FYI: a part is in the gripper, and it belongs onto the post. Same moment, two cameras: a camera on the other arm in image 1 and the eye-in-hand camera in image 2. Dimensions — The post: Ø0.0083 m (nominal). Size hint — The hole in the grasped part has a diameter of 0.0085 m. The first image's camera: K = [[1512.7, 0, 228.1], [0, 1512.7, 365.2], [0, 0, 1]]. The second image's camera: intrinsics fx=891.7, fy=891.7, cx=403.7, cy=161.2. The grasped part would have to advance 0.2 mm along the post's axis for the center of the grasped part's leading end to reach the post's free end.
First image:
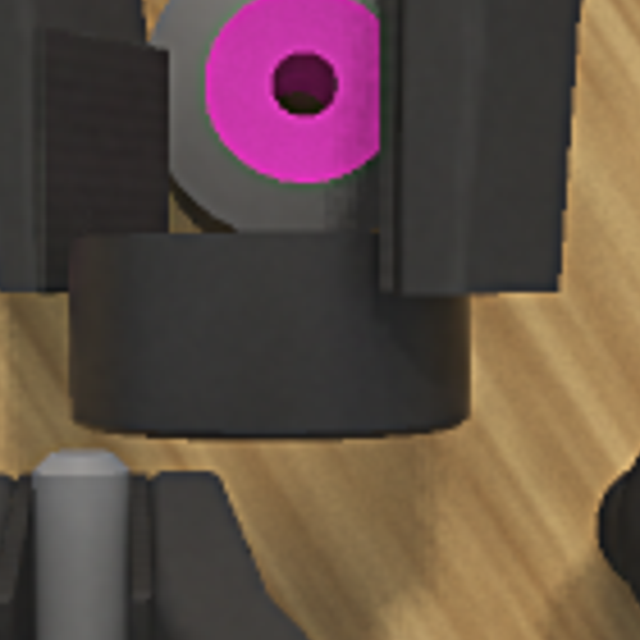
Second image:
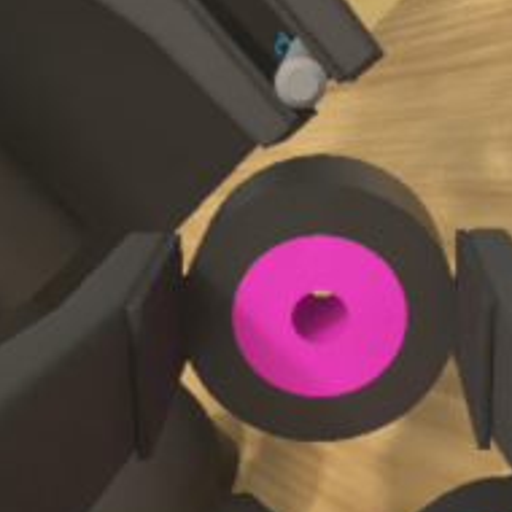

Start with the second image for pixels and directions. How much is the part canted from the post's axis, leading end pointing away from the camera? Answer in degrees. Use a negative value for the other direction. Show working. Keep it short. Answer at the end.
If it were straight, the part would be seen about 21° from end-on
It's seen about 21° from end-on
Its back end leans 21 - 21 = 0°
Answer: 0
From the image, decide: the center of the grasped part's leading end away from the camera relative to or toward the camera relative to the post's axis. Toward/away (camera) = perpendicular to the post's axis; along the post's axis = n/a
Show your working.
The second image: leading end at [323, 271], post at [300, 84]
The first image: leading end at [269, 422], post at [81, 453]
Let g be the gap along the axis, d the offset away from the second image's camera, and s the offset to the right in the second image
s ≈ 7.7 mm
In the second image it looks 28.8 mm out along the axis: 0.16 g + 0.97 d - 0.16 s = 28.8
In the first image it looks 3.0 mm out along the axis: 0.99 g + 0.07 d + 0.09 s = 3.0
Solving: g = 0.1 mm, d = 30.9 mm
Answer: Away
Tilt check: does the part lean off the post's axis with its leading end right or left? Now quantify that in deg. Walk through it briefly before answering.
Leading end at [323, 271]
10 mm back along its center line: [321, 294]
If it were straight, that would be at [321, 294]
The difference has a component of 0.1 px right
At about 6.4 px/mm, that's 0.1 / 6.4 = 0.0 mm
Its back end leans asin(0.0 / 10) = 0° that way
Answer: 0 deg
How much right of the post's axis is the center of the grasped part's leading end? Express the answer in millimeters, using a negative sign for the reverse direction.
+7.7
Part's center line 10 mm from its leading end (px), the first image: [269, 325]
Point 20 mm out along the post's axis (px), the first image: [79, 219]
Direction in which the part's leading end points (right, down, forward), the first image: [0.00, 1.00, 0.05]
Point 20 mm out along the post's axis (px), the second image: [293, 107]
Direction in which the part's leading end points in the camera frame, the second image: [-0.07, -0.24, 0.97]
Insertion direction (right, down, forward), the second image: [-0.06, -0.24, 0.97]
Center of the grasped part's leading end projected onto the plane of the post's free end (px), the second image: [323, 271]
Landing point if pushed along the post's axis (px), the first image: [269, 423]
